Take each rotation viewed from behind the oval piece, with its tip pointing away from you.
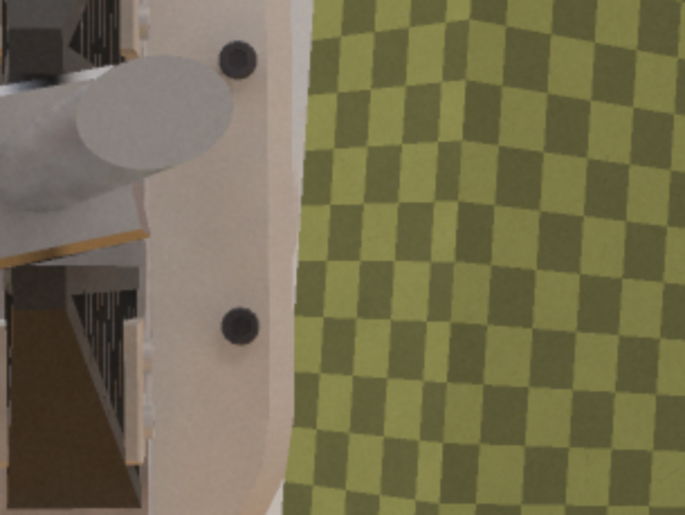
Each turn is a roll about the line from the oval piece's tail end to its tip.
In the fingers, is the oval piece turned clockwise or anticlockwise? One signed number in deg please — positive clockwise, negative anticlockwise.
12
